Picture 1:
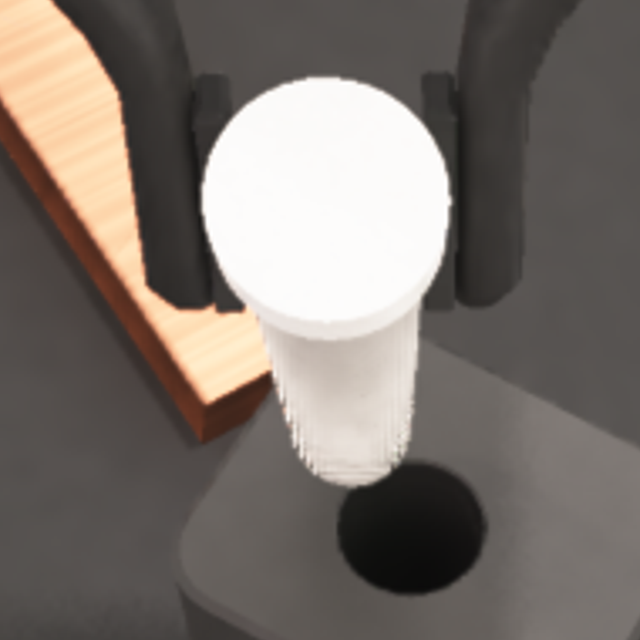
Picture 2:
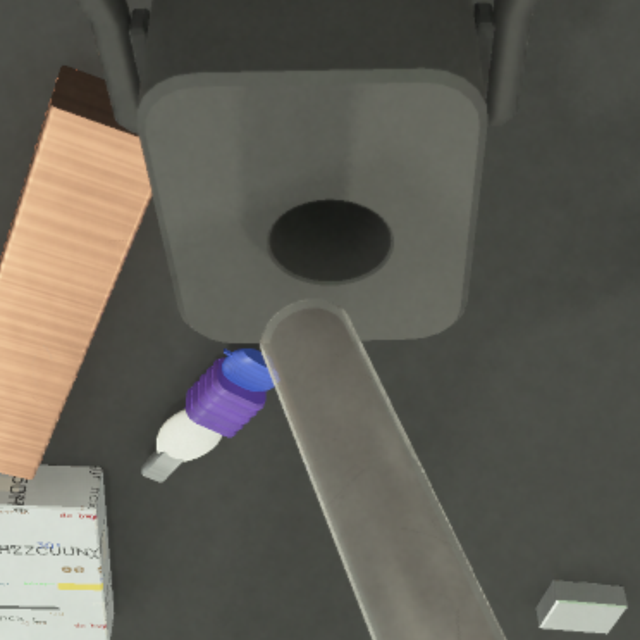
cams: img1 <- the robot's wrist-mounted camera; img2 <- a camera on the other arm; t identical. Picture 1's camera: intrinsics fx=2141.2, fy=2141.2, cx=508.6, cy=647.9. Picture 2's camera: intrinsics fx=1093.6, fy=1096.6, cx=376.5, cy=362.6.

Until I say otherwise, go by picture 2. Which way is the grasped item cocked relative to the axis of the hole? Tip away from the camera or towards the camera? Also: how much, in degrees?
12° away
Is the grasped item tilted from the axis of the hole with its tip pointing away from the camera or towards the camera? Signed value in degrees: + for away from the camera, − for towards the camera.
12
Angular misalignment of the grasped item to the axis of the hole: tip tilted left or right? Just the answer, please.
left
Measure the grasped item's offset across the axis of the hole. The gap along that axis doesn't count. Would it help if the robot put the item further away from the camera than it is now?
No
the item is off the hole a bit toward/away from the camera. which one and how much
away, 9 mm
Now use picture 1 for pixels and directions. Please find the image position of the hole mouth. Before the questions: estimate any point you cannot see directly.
(410, 526)
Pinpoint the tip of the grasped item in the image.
(351, 428)
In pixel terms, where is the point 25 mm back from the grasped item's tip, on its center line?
(347, 388)
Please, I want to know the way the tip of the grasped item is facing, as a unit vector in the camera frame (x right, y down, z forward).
[-0.06, 0.04, 1.00]
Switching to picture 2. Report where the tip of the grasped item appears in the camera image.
(304, 332)
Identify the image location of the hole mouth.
(330, 244)
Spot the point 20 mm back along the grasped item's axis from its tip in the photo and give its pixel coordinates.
(351, 439)
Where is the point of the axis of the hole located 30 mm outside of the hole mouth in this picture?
(333, 446)
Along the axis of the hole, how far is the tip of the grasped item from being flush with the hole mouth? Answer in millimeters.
7 mm
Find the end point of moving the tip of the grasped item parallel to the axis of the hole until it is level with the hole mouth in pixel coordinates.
(304, 291)
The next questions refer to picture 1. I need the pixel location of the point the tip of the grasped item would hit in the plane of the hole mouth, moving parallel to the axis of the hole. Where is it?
(352, 459)
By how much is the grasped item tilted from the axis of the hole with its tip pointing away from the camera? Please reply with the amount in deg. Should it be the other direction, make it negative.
20
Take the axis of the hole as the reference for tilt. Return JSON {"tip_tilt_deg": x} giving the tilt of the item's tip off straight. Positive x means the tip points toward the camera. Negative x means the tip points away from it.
{"tip_tilt_deg": -20}
